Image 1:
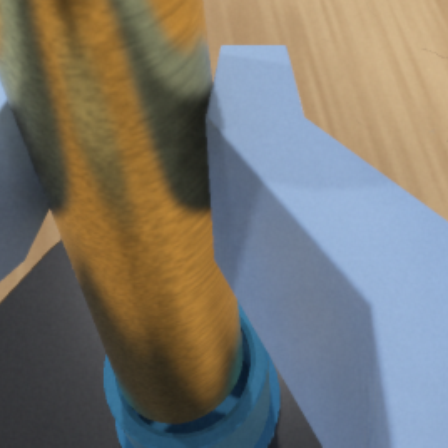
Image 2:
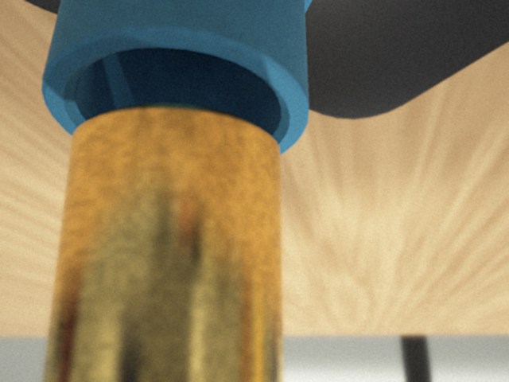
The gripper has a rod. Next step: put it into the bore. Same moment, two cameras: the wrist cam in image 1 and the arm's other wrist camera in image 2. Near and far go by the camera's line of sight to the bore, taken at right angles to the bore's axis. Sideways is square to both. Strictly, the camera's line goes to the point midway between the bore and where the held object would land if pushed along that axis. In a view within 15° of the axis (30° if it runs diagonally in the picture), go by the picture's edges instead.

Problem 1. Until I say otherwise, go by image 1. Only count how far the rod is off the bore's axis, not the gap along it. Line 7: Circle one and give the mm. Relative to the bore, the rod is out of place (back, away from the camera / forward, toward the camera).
Forward, toward the camera, 0.6 mm
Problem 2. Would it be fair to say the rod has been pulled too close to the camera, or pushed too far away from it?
pulled
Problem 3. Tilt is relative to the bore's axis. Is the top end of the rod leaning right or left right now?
Right
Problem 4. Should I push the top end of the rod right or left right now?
Left
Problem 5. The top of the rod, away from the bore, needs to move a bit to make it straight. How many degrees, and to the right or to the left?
2.3° to the left
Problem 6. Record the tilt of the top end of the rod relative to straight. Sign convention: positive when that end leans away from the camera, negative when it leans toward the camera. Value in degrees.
6.4°
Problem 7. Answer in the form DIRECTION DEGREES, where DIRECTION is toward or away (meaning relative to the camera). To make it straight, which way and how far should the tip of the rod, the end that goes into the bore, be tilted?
away 6.4
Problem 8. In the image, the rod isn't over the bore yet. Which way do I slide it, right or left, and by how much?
Right, 0.7 mm
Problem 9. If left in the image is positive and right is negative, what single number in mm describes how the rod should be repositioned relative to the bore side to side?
-0.7 mm
